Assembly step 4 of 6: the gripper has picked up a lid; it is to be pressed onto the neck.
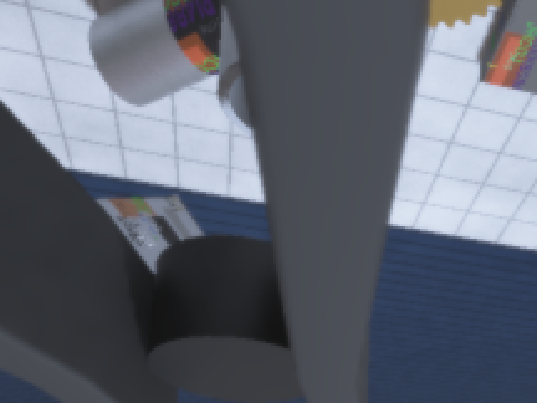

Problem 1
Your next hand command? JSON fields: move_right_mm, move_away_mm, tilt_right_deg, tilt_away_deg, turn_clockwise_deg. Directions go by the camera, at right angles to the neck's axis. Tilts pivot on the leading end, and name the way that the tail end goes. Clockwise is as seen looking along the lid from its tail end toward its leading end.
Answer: {"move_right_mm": 4.6, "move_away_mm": 0.2, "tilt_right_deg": 0, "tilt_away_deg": 0, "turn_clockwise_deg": 0}
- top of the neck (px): (284, 107)
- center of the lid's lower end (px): (243, 279)
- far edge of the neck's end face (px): (280, 147)
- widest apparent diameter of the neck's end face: 129 px
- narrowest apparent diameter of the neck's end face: 86 px
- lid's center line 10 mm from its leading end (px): (240, 342)
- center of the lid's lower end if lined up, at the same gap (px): (275, 284)
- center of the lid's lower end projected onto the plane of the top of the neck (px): (254, 100)
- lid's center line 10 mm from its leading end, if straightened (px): (240, 342)
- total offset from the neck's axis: 4.6 mm
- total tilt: 0°
